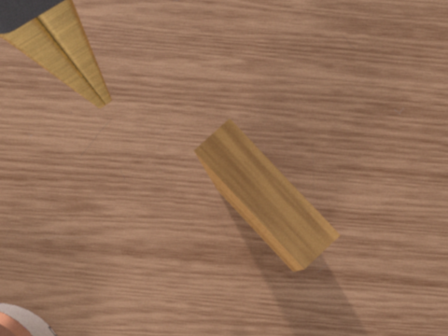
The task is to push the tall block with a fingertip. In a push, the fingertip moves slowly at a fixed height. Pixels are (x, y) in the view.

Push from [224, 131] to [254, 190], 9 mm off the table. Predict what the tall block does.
It slides along with almost no turn.
